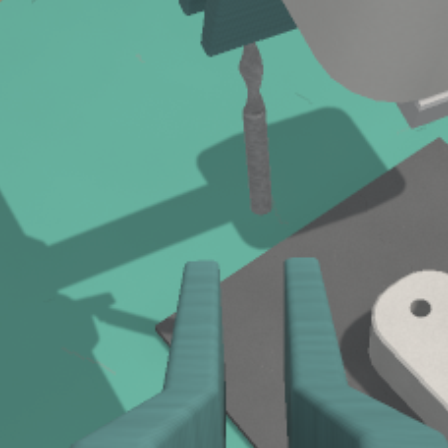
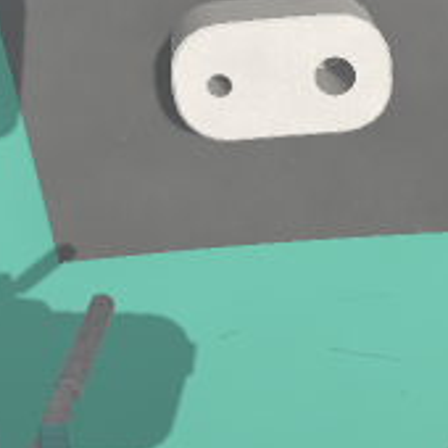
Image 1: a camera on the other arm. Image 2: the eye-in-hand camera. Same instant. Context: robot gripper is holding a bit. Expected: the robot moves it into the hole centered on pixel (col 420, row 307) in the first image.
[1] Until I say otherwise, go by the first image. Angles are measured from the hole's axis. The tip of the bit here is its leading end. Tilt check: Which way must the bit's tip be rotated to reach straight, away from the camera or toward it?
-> The tip must be rotated 8° away from the camera.
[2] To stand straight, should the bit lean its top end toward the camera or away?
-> toward
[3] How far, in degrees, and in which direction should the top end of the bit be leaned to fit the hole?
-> 2° to the right
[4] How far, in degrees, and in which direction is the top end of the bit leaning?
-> 2° to the left
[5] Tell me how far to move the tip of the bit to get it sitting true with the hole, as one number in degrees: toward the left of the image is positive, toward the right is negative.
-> 2°
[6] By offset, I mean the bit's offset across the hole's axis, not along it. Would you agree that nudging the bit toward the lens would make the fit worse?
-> No
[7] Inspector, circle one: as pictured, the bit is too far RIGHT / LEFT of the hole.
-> Left
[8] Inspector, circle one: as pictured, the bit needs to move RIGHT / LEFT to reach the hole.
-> Right
